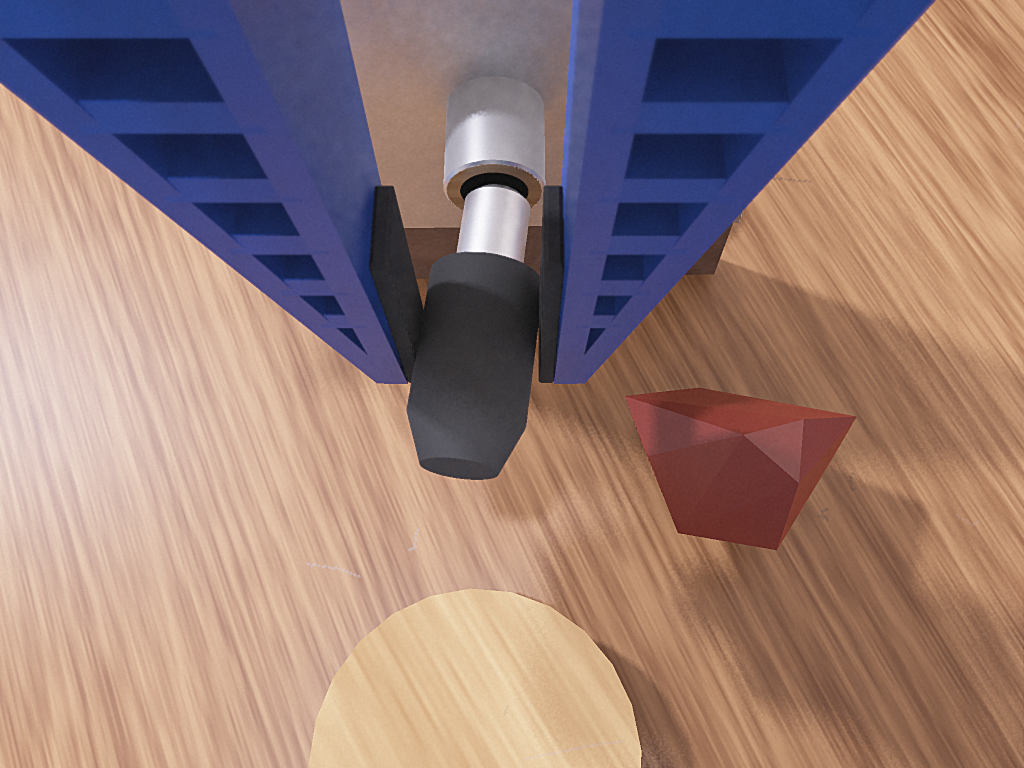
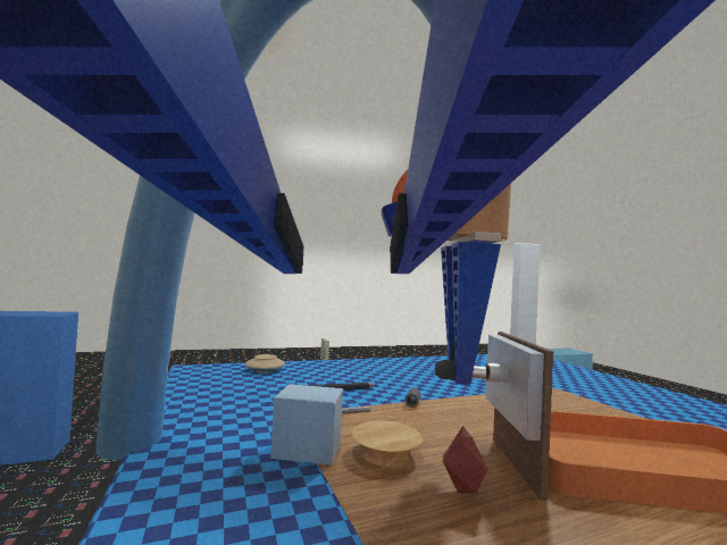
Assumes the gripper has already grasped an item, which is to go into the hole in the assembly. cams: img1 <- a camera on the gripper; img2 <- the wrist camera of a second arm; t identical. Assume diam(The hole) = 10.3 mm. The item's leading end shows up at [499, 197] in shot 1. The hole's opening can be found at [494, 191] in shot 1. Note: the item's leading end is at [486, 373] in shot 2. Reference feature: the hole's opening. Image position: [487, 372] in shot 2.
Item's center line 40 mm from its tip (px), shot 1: [461, 451]
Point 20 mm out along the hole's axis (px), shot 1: [492, 312]
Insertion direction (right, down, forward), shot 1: [0.00, -0.94, 0.35]
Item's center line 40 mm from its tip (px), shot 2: [438, 368]
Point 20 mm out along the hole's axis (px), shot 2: [463, 370]
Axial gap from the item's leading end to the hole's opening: 0.6 mm
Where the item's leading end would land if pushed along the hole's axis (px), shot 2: [487, 373]
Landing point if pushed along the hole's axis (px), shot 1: [499, 194]
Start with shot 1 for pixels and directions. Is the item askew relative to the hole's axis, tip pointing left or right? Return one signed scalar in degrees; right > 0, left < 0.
7
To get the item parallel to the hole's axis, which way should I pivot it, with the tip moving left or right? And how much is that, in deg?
Left, 7°
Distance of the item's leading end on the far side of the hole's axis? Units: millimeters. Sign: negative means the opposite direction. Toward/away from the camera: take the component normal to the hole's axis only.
0.6
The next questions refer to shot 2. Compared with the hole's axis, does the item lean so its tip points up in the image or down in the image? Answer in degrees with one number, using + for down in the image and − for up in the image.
2
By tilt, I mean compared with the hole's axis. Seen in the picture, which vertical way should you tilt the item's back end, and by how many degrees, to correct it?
Down, 2°
